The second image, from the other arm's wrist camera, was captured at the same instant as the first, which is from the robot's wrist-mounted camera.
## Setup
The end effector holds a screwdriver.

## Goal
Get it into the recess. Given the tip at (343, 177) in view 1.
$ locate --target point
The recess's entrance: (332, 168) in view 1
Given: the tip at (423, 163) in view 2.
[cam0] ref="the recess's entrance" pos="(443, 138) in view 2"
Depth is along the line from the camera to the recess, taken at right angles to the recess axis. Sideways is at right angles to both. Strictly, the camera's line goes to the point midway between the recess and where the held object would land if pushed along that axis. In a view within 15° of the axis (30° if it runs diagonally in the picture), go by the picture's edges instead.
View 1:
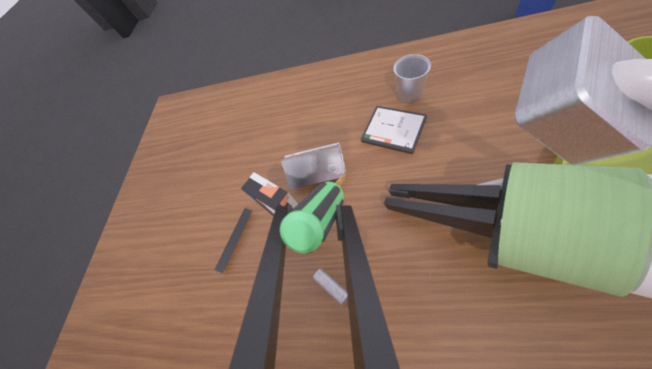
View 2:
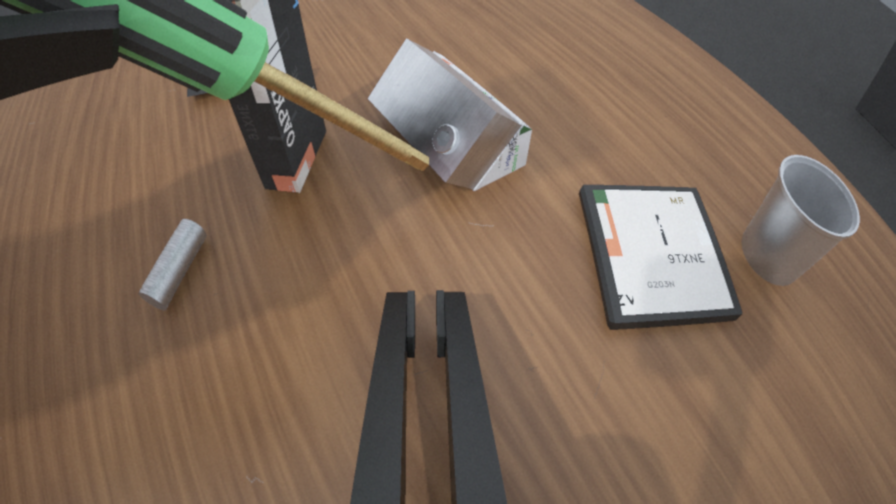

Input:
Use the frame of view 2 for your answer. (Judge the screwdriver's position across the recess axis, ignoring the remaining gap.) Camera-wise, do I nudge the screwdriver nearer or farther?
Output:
farther

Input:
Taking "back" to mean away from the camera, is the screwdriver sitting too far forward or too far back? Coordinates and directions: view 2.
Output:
too far forward

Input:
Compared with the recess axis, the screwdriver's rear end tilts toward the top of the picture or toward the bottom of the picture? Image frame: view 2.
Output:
Up
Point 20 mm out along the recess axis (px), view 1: (332, 174)
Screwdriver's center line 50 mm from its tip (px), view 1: (335, 187)
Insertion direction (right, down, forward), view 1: [0.06, -0.34, 0.94]
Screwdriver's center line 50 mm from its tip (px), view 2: (319, 104)
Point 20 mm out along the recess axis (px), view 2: (409, 126)
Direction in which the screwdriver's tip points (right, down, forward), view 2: [0.58, 0.23, 0.78]
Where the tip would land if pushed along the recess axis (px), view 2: (447, 170)
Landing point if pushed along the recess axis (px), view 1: (343, 173)
